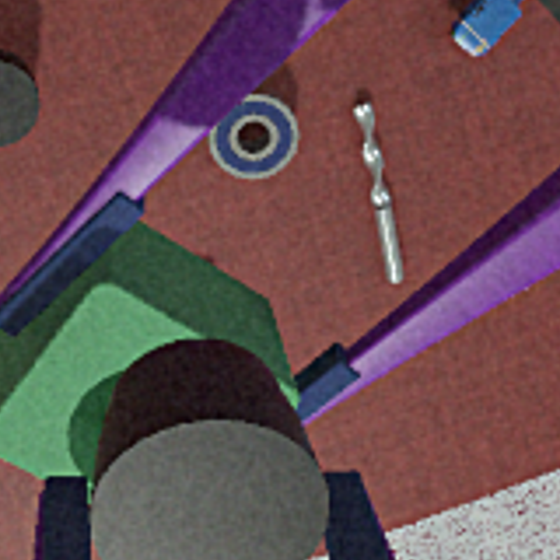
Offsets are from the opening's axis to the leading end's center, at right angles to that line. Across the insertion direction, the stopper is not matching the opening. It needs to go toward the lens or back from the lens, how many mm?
Back from the lens, 29.3 mm.
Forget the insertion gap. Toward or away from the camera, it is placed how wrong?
Too much toward the camera
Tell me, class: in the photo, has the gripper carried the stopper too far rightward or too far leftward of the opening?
It has carried it too far rightward.
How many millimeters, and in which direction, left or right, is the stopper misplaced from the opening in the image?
8.4 mm, right
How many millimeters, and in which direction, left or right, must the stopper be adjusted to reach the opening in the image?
8.4 mm, left
